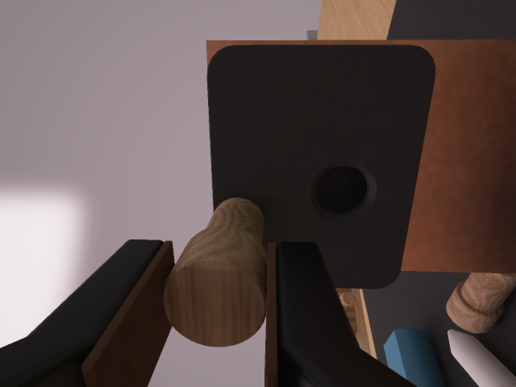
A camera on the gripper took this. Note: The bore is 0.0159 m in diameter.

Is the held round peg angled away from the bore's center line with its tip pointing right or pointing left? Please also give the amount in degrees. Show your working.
Tip at [238, 222]
30 mm back along its center line: [221, 277]
If it were straight, that would be at [223, 281]
The difference has a component of 0.9 px left
At about 4.6 px/mm, that's 0.9 / 4.6 = 0.2 mm
Its back end leans asin(0.2 / 30) = 0° that way
So: 0 degrees
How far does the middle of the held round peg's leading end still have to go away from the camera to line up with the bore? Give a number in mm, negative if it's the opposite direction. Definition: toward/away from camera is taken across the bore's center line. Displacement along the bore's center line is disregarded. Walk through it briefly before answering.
Tip at [238, 222], bore at [343, 193]
Gap along the axis ≈ 2.1 mm
Pushed straight in, it lands at [238, 219]
Its miss has a component of 12.4 px farther from the camera
Scale that way ≈ 3.07 px/mm
Offset = 12.4 / 3.07 = 4.0 mm
So: -4.0
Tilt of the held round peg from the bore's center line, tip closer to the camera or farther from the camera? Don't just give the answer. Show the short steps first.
If it were straight, the held round peg would be seen about 26° from end-on
It's seen about 24° from end-on
Its back end leans 26 - 24 = 2° closer to the camera, so its tip points farther from the camera
So: Farther
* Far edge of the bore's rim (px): [345, 217]
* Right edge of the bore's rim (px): [370, 189]
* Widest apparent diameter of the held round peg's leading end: 52 px
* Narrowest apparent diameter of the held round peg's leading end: 47 px
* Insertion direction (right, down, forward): [0.04, -0.34, 0.94]
